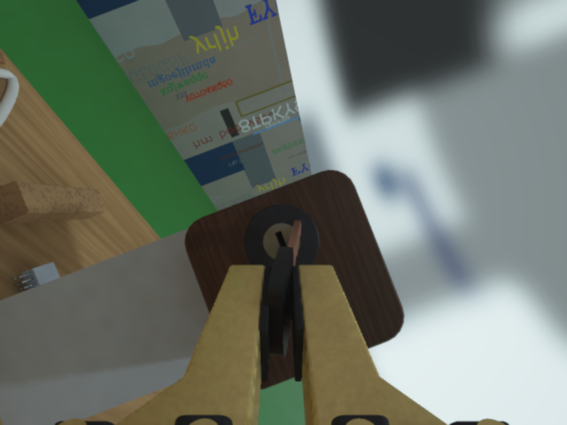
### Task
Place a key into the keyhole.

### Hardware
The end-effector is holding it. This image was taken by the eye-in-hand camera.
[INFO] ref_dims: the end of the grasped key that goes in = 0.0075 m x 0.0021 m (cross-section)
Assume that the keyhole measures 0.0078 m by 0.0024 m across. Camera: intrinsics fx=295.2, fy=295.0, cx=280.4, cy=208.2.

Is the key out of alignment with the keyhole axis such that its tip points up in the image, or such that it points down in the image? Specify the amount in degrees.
23° up
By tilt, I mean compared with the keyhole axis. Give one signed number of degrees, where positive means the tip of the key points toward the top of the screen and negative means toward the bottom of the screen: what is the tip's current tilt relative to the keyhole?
23
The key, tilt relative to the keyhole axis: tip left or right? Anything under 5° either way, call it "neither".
right
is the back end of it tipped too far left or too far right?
left
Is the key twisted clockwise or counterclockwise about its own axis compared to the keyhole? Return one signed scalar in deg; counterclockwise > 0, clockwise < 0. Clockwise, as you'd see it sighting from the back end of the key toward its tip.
-22
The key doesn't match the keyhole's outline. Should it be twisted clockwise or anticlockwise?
anticlockwise
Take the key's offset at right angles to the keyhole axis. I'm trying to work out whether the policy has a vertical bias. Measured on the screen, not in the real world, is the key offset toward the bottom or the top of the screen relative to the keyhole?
Top
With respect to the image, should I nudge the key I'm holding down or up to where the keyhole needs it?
down
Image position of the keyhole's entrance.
(281, 241)
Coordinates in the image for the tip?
(298, 226)
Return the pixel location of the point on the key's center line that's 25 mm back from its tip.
(290, 263)
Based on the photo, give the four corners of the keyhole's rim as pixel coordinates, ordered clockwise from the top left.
(274, 232), (280, 230), (288, 250), (282, 252)
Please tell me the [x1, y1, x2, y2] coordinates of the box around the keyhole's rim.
[274, 230, 288, 252]
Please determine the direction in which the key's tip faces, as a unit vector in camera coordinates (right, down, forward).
[0.15, -0.36, 0.92]
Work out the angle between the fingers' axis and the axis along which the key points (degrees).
8
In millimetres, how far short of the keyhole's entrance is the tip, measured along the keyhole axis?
Hard to tell when looking along the axis: probably 0 to 5 mm. A look from the side would settle it.
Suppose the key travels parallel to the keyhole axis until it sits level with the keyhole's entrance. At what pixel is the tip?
(298, 226)
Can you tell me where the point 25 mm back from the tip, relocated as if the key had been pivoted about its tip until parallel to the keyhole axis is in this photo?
(302, 229)
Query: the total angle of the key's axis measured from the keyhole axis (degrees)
24
